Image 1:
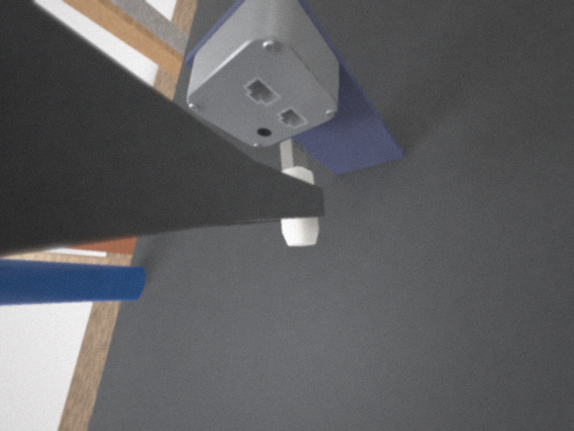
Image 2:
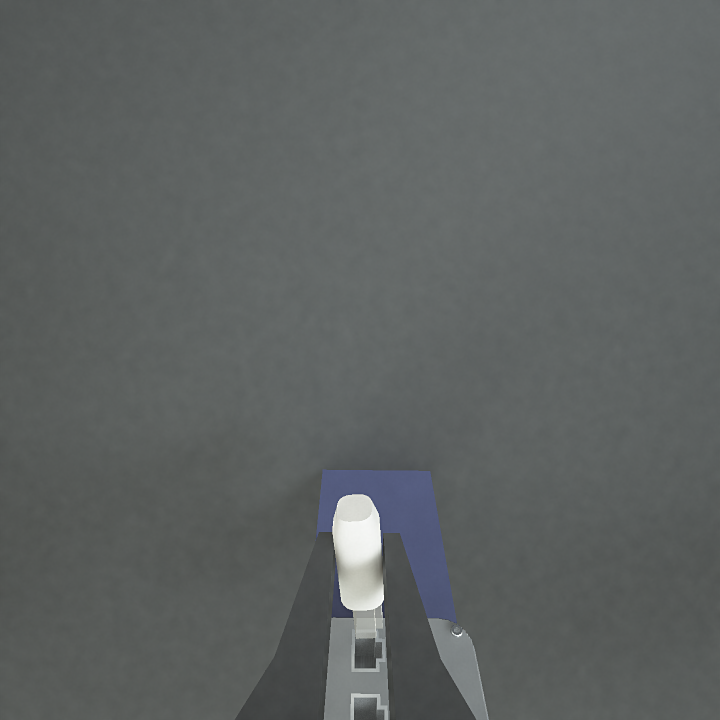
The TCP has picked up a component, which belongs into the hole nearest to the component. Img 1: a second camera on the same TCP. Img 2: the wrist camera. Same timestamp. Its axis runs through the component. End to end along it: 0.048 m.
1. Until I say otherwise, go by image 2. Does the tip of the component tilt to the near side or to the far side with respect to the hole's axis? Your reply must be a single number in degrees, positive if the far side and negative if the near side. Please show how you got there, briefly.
Tip at [366, 622]
30 mm back along its center line: [359, 554]
If it were straight, that would be at [368, 563]
The difference has a component of 9.3 px to the far side
At about 2.82 px/mm, that's 9.3 / 2.82 = 3.3 mm
Its rear end leans asin(3.3 / 30) = 6° that way, so its tip points to the near side
Final answer: -6
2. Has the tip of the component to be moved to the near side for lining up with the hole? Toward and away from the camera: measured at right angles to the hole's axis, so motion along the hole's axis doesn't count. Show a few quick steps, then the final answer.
Image 2: tip at [366, 622], hole at [365, 649]
Image 1: tip at [292, 144], hole at [293, 118]
Let g be the gap along the axis, d the offset away from image 2's camera, and s the offset to the right in image 2
s ≈ 0.0 mm
In image 2 it looks 7.7 mm out along the axis: 0.48 g + 0.88 d = 7.7
In image 1 it looks 11.7 mm out along the axis: 0.8 g + 0.47 d + 0.38 s = 11.7
Solving: g = 14.0 mm, d = 1.1 mm
Final answer: Yes
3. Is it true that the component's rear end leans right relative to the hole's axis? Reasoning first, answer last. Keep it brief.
Tip at [366, 622]
30 mm back along its center line: [359, 554]
If it were straight, that would be at [368, 563]
The difference has a component of 9.2 px left
At about 3.28 px/mm, that's 9.2 / 3.28 = 2.8 mm
Its rear end leans asin(2.8 / 30) = 5° that way, so its tip points right
Final answer: No
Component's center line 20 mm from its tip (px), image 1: [296, 183]
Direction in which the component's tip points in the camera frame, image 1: [-0.08, -0.97, 0.21]
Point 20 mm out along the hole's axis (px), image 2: [366, 615]
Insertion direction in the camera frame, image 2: [-0.01, 0.87, 0.50]
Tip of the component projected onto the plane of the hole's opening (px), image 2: [365, 646]
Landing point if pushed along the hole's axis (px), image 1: [294, 119]
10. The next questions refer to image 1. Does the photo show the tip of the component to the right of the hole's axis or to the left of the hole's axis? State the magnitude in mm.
0.7 mm right
